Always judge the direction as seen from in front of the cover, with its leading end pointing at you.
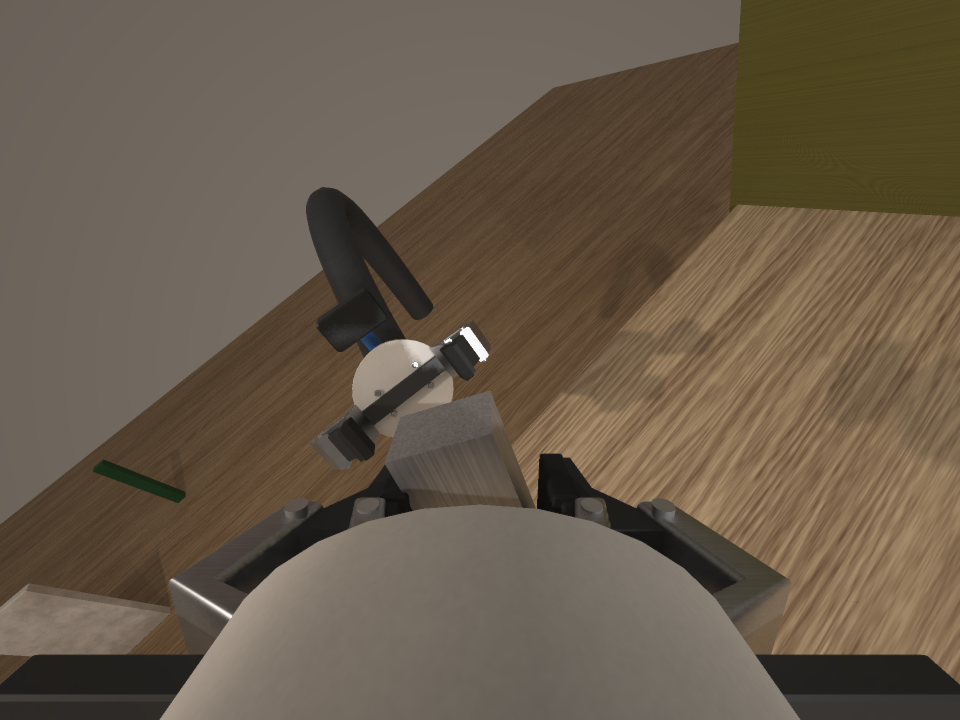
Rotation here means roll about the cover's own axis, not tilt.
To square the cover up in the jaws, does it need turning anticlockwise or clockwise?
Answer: anticlockwise
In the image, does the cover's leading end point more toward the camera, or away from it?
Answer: away
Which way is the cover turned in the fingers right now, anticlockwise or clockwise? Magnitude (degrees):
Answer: clockwise, 19 deg
